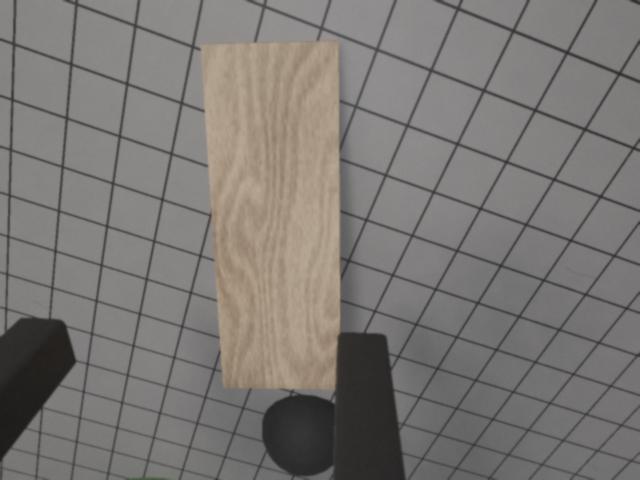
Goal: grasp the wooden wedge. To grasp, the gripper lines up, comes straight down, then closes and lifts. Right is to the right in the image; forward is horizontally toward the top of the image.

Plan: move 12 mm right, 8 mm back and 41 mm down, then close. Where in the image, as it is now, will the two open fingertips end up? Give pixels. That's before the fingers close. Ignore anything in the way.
(182, 280) and (374, 288)

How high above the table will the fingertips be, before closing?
26 mm

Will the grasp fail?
Yes.

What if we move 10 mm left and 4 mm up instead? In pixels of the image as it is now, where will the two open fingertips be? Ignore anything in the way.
(18, 354) and (289, 367)

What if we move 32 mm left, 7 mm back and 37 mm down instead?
(41, 281) and (234, 289)

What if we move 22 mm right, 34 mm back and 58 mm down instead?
(235, 315) and (396, 322)

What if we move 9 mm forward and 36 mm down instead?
(129, 236) and (338, 244)

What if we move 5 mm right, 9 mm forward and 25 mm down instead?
(132, 256) and (357, 265)

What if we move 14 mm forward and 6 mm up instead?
(38, 305) and (336, 318)

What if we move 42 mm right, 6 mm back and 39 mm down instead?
(277, 279) and (475, 287)
